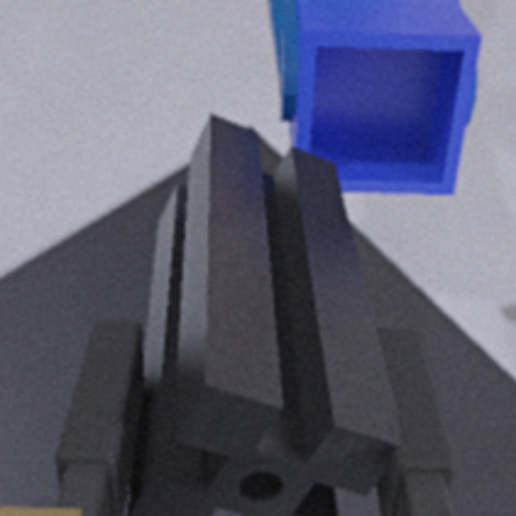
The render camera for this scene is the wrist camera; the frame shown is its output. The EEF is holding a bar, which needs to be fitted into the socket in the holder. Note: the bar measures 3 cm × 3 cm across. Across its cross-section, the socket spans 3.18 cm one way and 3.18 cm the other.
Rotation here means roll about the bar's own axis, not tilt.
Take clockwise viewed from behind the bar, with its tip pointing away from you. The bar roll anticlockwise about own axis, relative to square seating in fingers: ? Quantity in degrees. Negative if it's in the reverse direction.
-23.2
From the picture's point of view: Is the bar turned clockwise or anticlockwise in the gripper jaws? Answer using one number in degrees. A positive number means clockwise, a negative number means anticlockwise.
23.2
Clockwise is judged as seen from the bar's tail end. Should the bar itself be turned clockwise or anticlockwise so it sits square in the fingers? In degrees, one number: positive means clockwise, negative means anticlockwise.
-23.2
